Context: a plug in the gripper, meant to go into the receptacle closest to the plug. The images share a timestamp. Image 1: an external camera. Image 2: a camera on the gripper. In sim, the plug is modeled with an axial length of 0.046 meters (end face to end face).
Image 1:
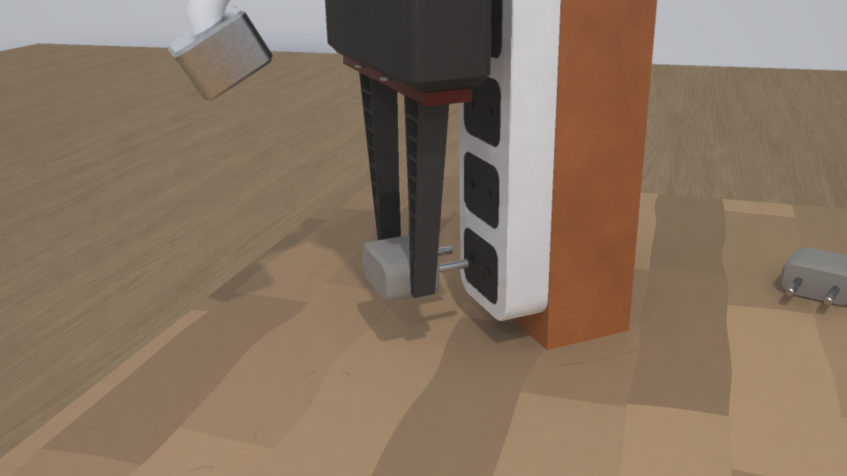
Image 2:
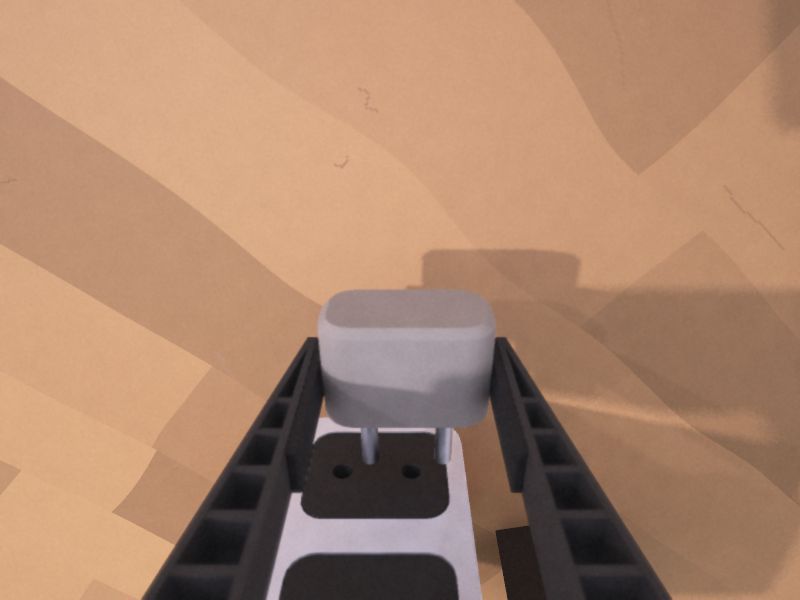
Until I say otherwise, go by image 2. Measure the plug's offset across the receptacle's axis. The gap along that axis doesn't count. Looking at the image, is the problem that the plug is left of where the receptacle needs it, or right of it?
It's right of it.
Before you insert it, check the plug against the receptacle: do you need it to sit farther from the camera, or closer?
Farther
